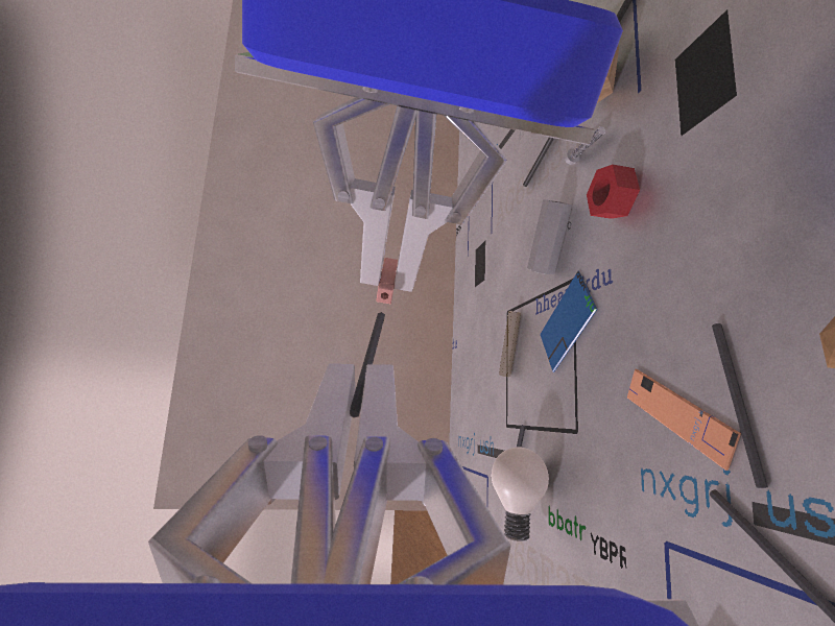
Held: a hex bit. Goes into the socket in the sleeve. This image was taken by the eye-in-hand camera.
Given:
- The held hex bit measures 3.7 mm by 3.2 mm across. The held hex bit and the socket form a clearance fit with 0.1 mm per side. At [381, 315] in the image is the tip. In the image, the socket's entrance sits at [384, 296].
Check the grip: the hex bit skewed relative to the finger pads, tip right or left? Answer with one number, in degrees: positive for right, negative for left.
5
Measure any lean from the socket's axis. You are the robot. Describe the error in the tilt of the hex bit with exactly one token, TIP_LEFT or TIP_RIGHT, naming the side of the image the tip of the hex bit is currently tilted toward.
TIP_RIGHT
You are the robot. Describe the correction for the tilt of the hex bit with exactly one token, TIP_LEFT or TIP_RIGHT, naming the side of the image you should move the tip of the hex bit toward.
TIP_LEFT
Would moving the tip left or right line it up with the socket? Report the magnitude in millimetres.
0.0 mm
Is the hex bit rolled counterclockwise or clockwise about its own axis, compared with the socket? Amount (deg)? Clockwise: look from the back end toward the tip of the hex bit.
Hard to tell from this view: probably between 16 degrees clockwise and 18 degrees counterclockwise. A closer look or another angle would help.
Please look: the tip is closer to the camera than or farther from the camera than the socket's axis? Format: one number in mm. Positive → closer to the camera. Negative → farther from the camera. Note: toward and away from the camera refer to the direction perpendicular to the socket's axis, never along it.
0.0
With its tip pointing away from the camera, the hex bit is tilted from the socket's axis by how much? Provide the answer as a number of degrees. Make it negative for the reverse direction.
-1
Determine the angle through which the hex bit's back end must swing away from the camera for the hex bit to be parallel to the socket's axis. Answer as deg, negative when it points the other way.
-1
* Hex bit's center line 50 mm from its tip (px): [360, 389]
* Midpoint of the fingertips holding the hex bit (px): [361, 380]
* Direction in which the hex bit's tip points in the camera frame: [0.07, -0.48, 0.87]
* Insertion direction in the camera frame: [0.02, -0.47, 0.88]
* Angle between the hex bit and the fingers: 5 degrees
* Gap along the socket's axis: 18.5 mm
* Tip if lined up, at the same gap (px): [381, 315]
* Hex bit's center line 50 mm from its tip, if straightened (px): [368, 388]
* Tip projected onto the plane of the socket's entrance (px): [384, 296]
